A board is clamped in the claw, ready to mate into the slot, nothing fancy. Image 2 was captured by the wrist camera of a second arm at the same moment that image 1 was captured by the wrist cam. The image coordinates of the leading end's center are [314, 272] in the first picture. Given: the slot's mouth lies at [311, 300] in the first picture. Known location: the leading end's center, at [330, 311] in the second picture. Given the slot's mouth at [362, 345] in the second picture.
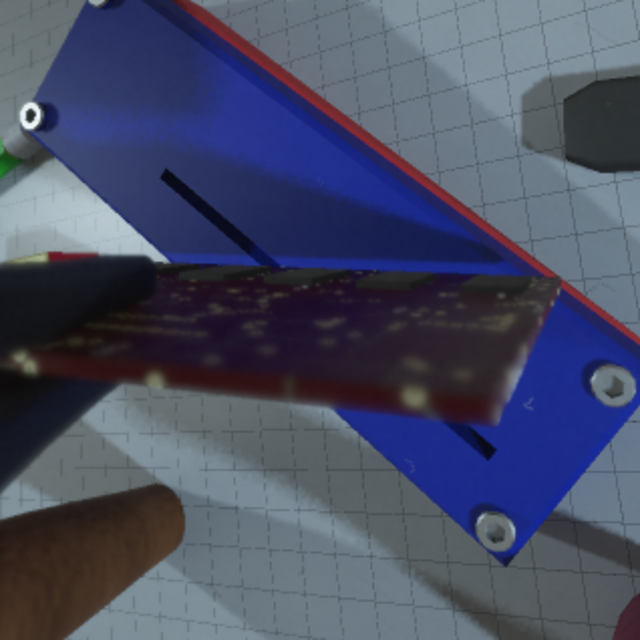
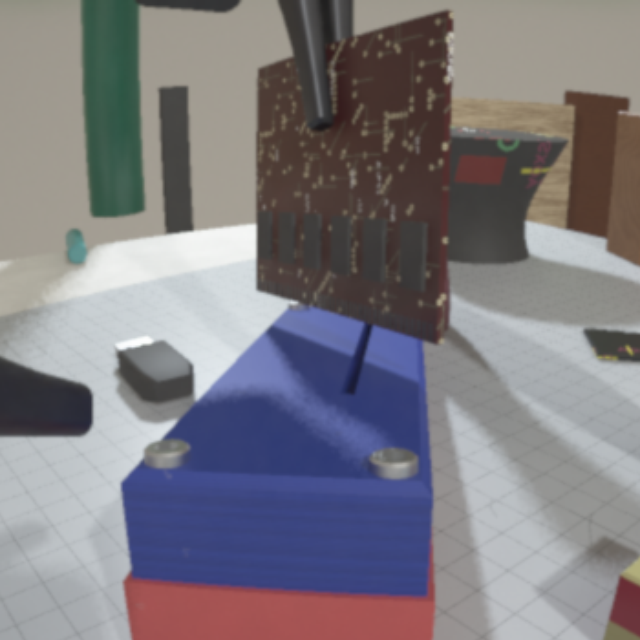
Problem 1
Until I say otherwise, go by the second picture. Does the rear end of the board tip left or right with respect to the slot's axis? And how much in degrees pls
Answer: 0°
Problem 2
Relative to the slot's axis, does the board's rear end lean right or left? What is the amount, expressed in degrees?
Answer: 0°
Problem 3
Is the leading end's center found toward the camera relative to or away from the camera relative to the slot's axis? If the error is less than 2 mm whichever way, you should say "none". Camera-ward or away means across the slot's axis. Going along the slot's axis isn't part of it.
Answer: none
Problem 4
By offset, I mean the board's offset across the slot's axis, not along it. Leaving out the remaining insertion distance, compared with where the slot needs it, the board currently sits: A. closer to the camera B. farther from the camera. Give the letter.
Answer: B
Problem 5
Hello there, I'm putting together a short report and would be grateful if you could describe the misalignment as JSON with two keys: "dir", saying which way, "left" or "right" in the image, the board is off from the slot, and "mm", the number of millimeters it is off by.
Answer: {"dir": "left", "mm": 7.7}
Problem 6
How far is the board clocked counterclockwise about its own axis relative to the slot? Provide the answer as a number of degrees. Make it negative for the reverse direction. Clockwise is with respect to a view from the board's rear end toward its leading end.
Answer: 36
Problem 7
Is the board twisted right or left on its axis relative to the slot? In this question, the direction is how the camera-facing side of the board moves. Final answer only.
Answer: right
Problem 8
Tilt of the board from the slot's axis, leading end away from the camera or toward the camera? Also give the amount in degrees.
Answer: 0°
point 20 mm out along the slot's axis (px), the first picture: [255, 317]
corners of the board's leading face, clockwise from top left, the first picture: [129, 260], [548, 276], [548, 286], [129, 268]
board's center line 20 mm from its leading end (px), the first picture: [253, 284]
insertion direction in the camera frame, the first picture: [0.32, 0.02, 0.95]
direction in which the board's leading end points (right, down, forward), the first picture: [0.31, 0.02, 0.95]
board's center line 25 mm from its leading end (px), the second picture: [332, 208]
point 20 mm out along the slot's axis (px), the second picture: [364, 263]
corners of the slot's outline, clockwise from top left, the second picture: [367, 315], [376, 315], [355, 393], [340, 392]
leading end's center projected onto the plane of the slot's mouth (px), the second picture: [330, 344]
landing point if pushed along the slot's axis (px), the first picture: [333, 268]
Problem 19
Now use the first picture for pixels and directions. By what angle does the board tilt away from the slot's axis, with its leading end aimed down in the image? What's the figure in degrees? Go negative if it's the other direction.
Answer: 0
